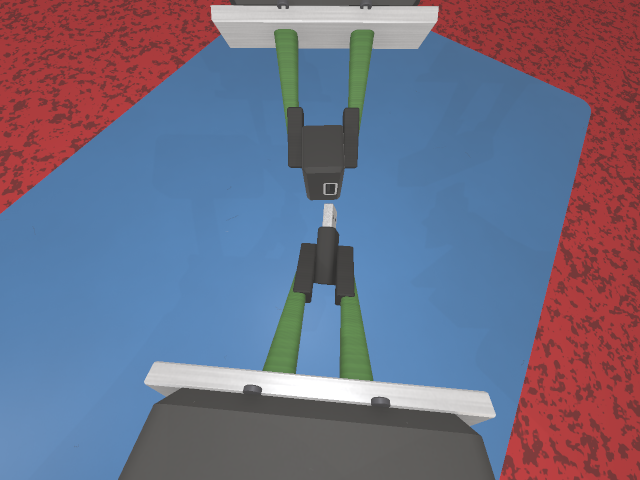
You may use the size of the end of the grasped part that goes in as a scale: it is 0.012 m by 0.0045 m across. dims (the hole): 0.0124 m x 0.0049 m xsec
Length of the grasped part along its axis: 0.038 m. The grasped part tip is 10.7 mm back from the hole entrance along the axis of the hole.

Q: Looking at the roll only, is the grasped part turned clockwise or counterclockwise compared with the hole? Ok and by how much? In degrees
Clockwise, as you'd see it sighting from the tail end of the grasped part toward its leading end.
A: 12 degrees counterclockwise
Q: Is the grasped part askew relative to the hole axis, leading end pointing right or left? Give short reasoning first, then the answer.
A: Leading end at (330, 207)
30 mm back along its center line: (326, 267)
If it were straight, that would be at (332, 267)
The difference has a component of 6.2 px left
At about 2.1 px/mm, that's 6.2 / 2.1 = 3.0 mm
Its tail end leans asin(3.0 / 30) = 6° that way, so its leading end points right
Answer: Right
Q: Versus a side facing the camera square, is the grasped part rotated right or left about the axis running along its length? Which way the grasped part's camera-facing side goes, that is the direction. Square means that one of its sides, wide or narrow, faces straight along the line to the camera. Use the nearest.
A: Left
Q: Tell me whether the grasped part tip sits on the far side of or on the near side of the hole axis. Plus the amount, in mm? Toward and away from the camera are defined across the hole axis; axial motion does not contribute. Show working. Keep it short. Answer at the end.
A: Leading end at (330, 207), hole at (330, 189)
Gap along the axis ≈ 10.7 mm
Pushed straight in, it lands at (330, 187)
Its miss has a component of 1.2 px to the near side
Scale that way ≈ 0.82 px/mm
Offset = 1.2 / 0.82 = 1.5 mm
Answer: 1.5 mm to the near side
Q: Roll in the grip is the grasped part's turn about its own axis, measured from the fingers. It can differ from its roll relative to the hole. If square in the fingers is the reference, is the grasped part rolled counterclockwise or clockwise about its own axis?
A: Counterclockwise
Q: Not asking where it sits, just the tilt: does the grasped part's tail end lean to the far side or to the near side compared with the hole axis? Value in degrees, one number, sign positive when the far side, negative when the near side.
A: 0
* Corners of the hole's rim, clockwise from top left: (325, 184), (335, 183), (334, 193), (325, 194)
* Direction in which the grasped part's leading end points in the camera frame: [0.08, -0.98, 0.21]
